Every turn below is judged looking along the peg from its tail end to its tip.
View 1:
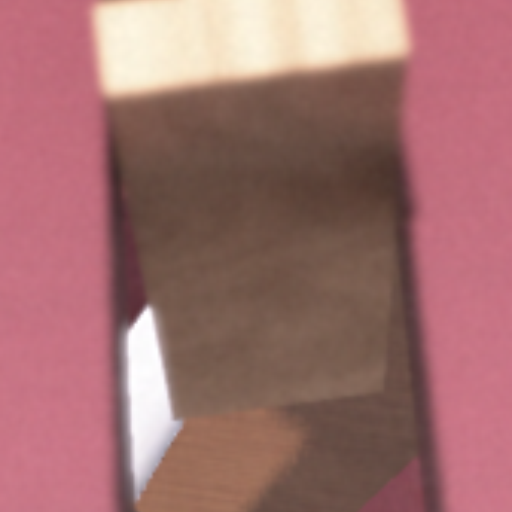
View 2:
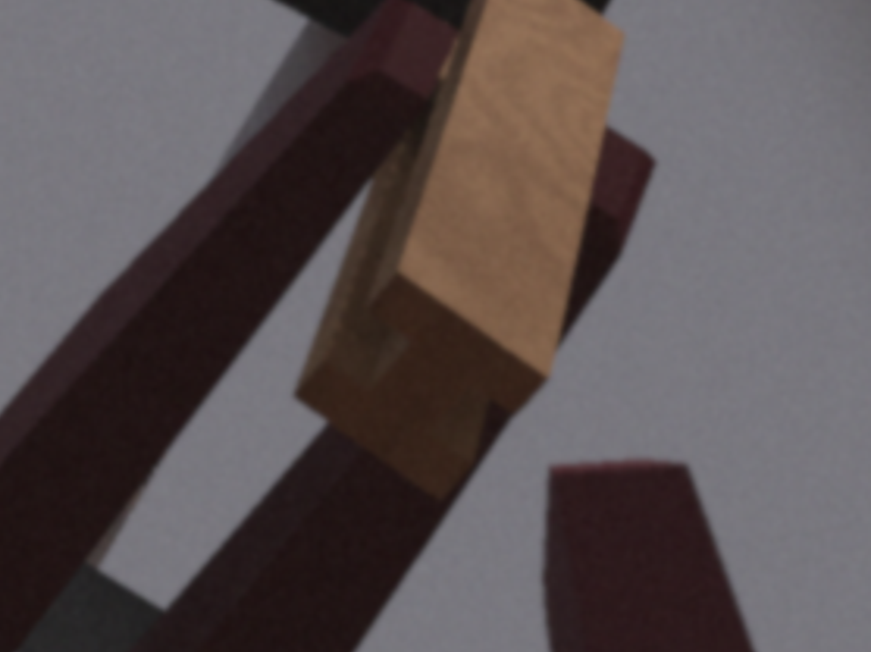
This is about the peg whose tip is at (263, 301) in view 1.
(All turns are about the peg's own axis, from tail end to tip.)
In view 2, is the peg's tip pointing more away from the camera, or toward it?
toward

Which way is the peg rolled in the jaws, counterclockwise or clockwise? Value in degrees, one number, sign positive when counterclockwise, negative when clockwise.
+3.8

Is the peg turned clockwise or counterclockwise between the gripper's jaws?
counterclockwise
